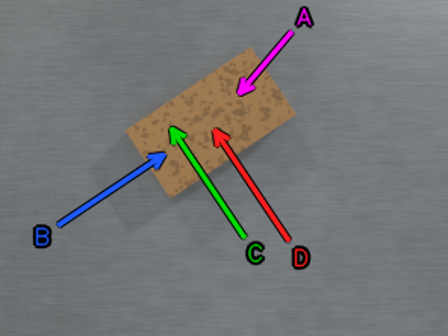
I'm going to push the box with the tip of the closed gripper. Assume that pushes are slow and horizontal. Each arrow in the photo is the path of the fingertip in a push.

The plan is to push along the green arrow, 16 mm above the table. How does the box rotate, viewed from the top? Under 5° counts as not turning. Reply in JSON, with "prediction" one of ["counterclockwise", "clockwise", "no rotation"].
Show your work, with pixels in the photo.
The push goes from (243, 236) to (172, 129).
In the photo, it goes mostly up.
The center of mass is at (209, 123).
The push's line passes left of the center of mass.
Pushing up, left of the center of mass, turns it clockwise.
Answer: {"prediction": "clockwise"}
